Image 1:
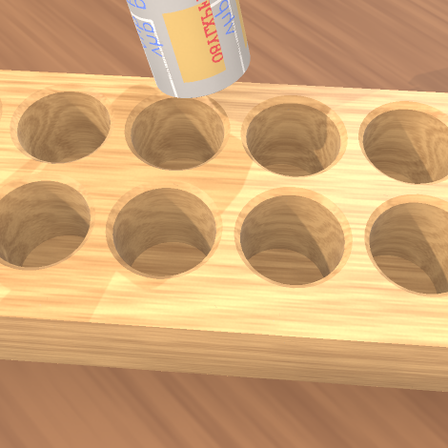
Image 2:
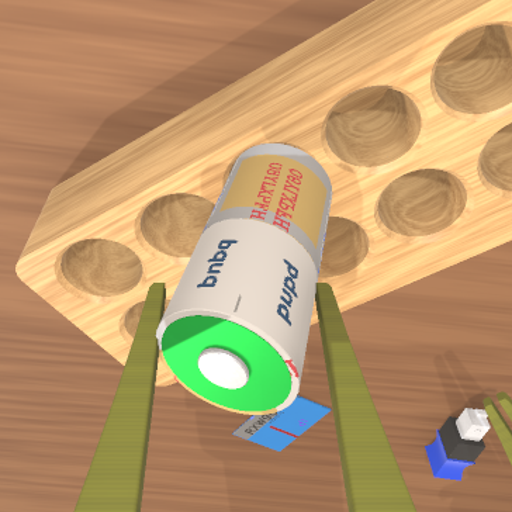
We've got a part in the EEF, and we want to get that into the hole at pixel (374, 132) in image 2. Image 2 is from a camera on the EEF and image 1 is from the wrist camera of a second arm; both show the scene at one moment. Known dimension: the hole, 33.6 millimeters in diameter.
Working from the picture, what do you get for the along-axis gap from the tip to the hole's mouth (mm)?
17.3

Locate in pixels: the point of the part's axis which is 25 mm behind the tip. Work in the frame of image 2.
x=262, y=242

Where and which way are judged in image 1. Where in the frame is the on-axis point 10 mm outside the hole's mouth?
x=297, y=114

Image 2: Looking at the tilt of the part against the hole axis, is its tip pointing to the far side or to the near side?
far side

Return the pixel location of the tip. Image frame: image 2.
x=280, y=185

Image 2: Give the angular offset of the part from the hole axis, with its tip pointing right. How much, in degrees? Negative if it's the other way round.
16

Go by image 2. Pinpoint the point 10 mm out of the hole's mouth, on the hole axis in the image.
x=382, y=149

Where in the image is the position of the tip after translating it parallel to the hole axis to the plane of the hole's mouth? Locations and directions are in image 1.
x=203, y=105

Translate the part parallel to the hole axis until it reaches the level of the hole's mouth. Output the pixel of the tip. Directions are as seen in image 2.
x=276, y=152

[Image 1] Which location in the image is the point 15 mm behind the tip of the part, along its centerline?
x=191, y=27

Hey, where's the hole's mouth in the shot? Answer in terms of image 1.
x=294, y=134

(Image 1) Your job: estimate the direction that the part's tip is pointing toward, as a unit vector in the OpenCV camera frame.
[0.23, 0.62, 0.75]

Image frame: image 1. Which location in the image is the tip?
x=202, y=68
